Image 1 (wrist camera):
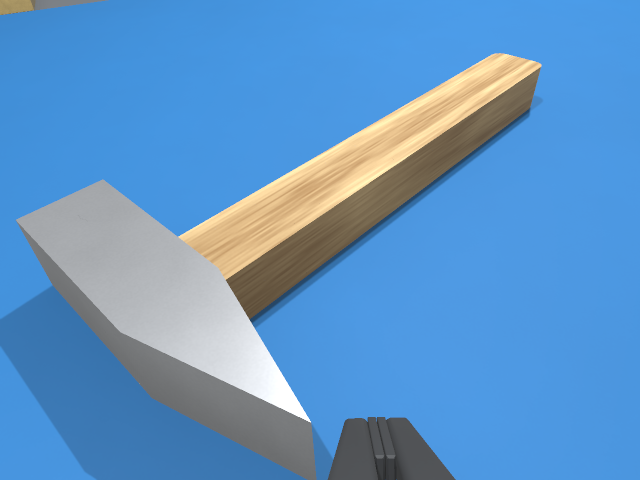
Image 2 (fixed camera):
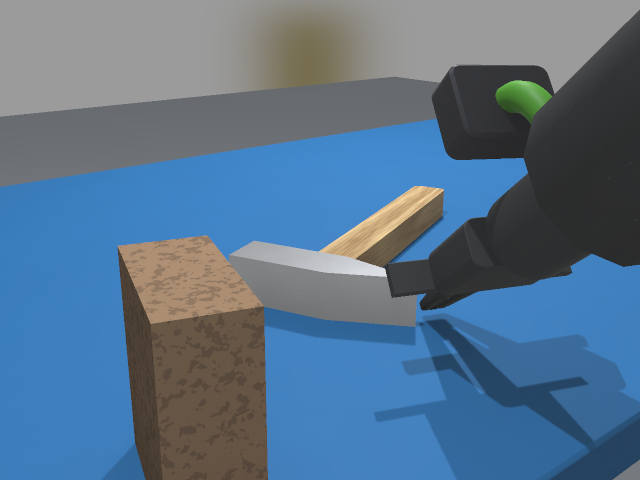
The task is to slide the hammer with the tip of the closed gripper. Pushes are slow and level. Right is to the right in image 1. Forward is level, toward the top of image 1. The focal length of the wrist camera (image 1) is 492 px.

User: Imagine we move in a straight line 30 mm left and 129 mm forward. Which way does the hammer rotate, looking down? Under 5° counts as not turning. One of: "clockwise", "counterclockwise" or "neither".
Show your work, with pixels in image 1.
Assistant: The push goes from (376, 428) to (285, 160).
In image 1, it goes mostly up.
The center of mass is at (184, 279). Projected to the push's height, it's at (189, 294).
The push's line passes right of the center of mass.
Pushing up, right of the center of mass, turns it counterclockwise.
Answer: counterclockwise

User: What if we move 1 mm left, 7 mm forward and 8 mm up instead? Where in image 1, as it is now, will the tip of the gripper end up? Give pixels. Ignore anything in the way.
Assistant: (370, 386)

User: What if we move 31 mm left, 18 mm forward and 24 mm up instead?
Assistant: (250, 314)
